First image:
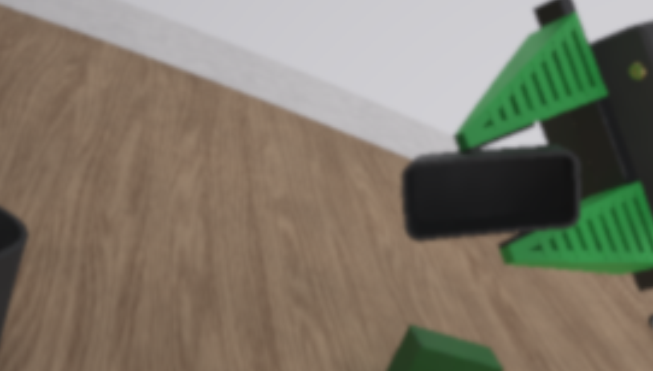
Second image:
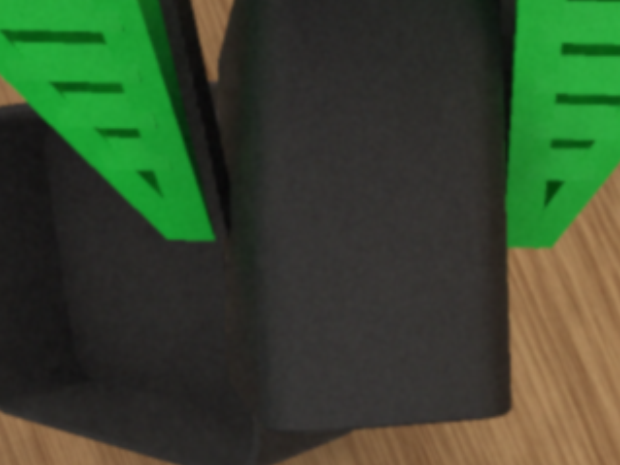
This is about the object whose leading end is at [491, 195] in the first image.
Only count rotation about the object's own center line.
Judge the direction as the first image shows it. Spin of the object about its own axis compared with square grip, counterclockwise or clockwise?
Clockwise
